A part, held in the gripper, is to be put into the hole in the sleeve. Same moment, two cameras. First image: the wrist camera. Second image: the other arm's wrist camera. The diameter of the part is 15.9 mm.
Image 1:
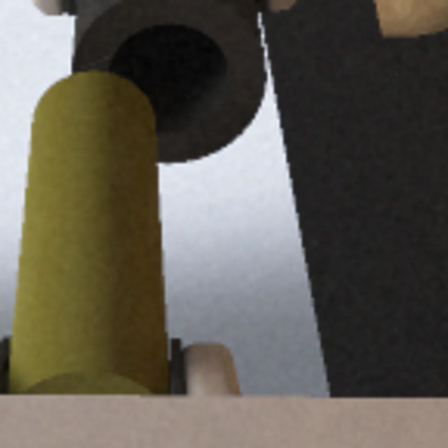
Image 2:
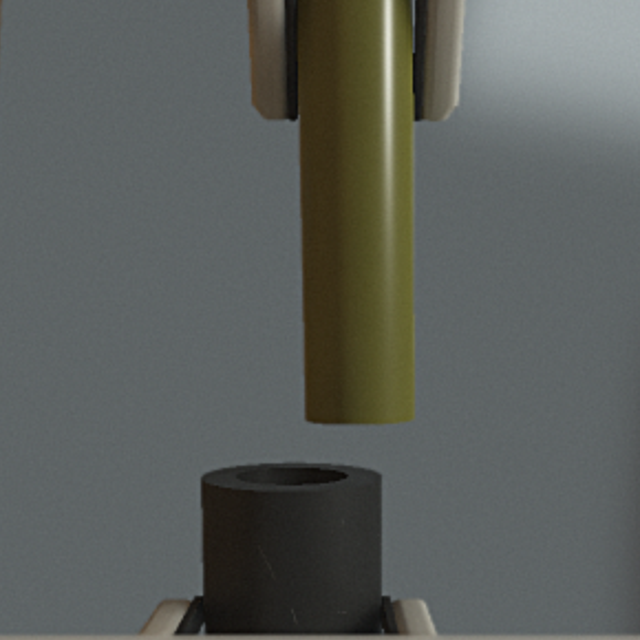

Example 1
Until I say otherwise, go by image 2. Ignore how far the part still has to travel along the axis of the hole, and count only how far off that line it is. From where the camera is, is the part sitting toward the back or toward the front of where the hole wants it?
back
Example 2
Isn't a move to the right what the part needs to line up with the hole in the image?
No
